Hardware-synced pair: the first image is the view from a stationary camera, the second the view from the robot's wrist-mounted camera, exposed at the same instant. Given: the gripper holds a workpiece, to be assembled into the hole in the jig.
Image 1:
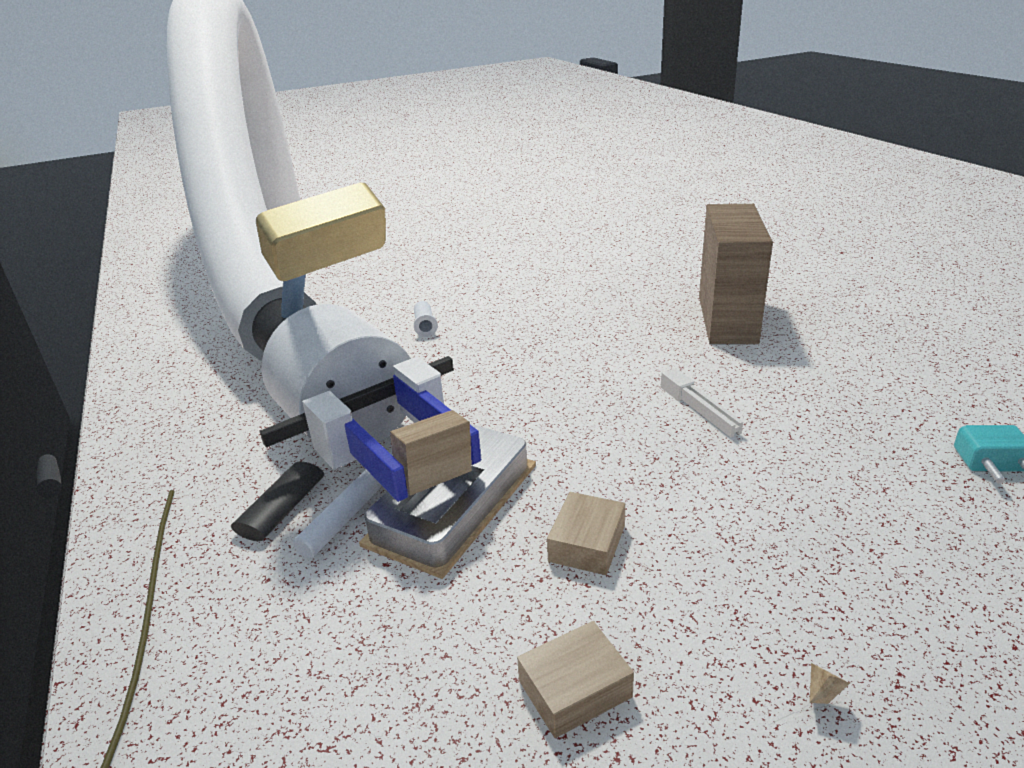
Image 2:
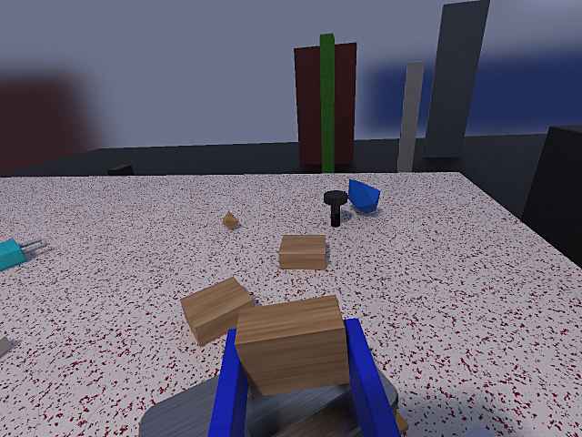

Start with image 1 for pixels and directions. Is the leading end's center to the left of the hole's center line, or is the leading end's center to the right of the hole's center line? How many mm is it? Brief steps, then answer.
Leading end at (433, 476), hole at (440, 488)
Gap along the axis ≈ 9.7 mm
Pushed straight in, it lands at (435, 490)
Its miss has a component of 5.5 px to the left
Scale that way ≈ 1.88 px/mm
Offset = 5.5 / 1.88 = 2.9 mm
Answer: 2.9 mm left
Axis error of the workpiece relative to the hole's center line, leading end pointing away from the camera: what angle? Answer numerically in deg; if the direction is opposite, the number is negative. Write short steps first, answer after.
Leading end at (433, 476)
30 mm back along its center line: (430, 427)
If it were straight, that would be at (427, 430)
The difference has a component of 2.4 px further from the camera
At about 1.11 px/mm, that's 2.4 / 1.11 = 2.2 mm
Its rear end leans asin(2.2 / 30) = 4° that way, so its leading end points nearer to the camera
Answer: -4
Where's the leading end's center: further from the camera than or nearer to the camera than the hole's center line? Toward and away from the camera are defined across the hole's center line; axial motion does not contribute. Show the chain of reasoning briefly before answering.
Image 1: leading end at (433, 476), hole at (440, 488)
Image 2: leading end at (300, 371), hole at (293, 387)
Let g be the gap along the axis, d the offset away from image 1's camera, and s the offset to the right in image 1
s ≈ -2.9 mm
In image 1 it looks 6.6 mm out along the axis: 0.78 g + 0.63 d = 6.6
In image 2 it looks 5.4 mm out along the axis: 0.56 g - 0.73 d + 0.39 s = 5.4
Solving: g = 9.7 mm, d = -1.5 mm
Answer: nearer
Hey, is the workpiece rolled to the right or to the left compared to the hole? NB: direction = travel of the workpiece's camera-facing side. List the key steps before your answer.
Across its leading end, its midline runs from (402, 488) to (462, 465)
Matched to the hole, that would run from (412, 494) to (452, 460)
So it's rolled about 24° to the left
Answer: left
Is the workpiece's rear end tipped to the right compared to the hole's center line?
yes
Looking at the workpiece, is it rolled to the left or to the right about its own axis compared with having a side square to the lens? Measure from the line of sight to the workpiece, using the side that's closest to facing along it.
right
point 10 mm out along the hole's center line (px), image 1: (438, 473)
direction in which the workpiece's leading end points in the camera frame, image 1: [0.01, 0.89, 0.45]
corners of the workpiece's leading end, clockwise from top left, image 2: (256, 361), (340, 348), (348, 382), (254, 396)
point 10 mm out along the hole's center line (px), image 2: (292, 371)
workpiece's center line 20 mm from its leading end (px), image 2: (292, 337)
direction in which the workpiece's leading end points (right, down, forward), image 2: [0.15, 0.88, 0.45]
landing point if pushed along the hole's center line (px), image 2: (301, 386)
